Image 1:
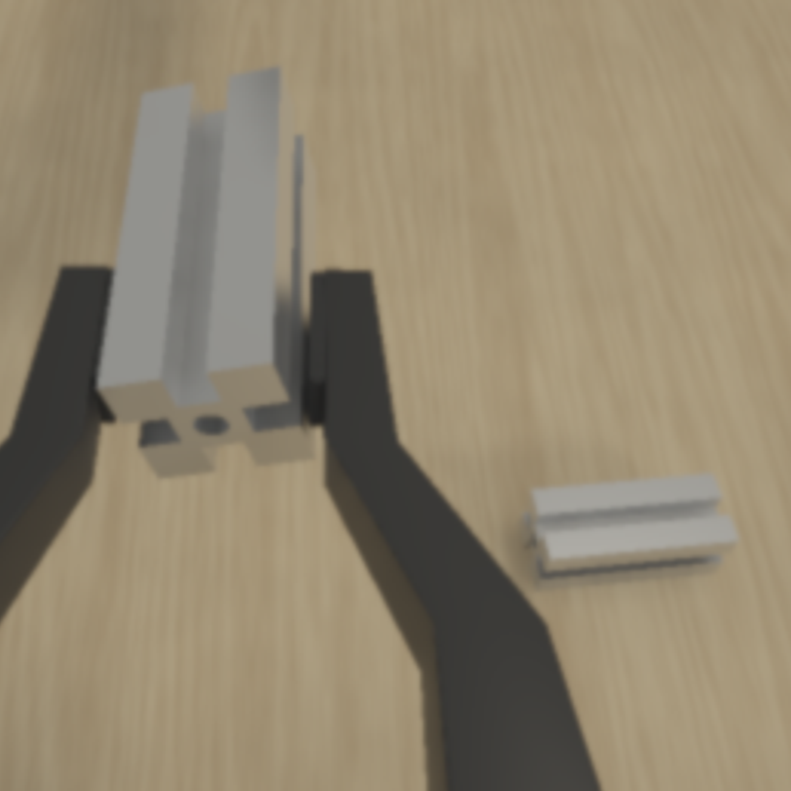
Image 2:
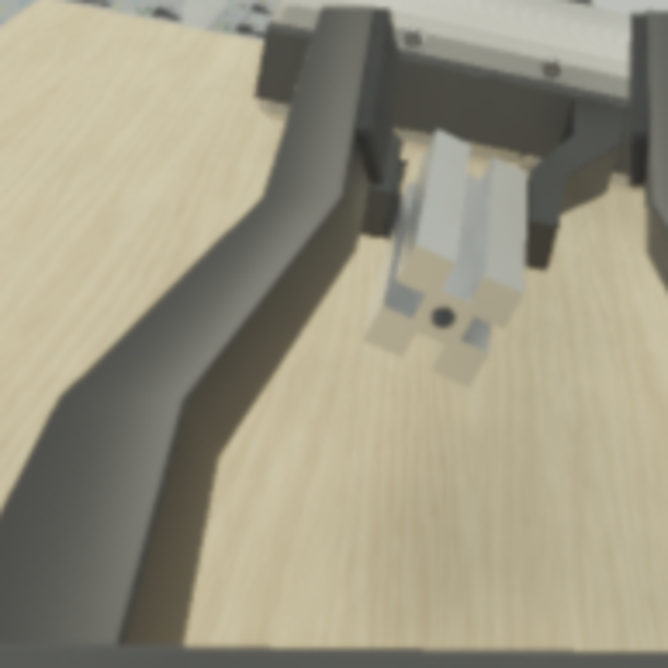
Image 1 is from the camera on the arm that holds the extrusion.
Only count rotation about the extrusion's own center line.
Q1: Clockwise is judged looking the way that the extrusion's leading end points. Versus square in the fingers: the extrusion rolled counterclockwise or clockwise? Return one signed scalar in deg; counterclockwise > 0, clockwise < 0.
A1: +15

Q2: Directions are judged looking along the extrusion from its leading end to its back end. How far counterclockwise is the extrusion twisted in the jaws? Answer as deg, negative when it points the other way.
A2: -15

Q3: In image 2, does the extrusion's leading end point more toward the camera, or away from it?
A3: Toward

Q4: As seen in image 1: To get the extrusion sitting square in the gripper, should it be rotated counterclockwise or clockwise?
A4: Clockwise

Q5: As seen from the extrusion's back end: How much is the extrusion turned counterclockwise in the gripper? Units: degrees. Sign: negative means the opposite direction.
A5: +15
